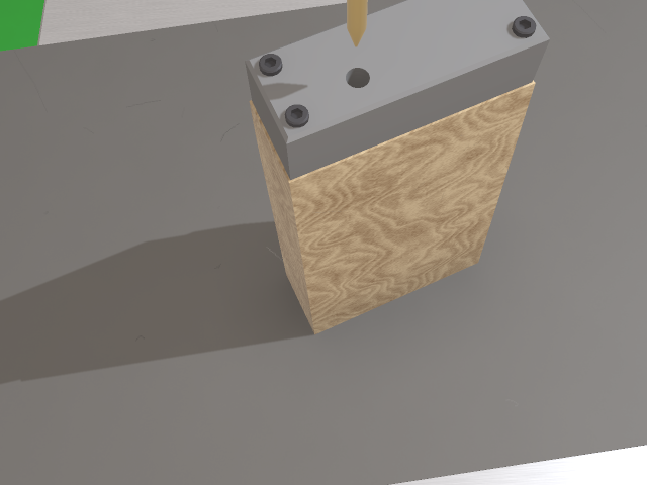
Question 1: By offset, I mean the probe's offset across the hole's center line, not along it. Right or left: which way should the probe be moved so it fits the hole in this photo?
right

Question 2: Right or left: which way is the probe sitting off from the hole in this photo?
left

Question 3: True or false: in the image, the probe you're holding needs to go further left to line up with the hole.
False
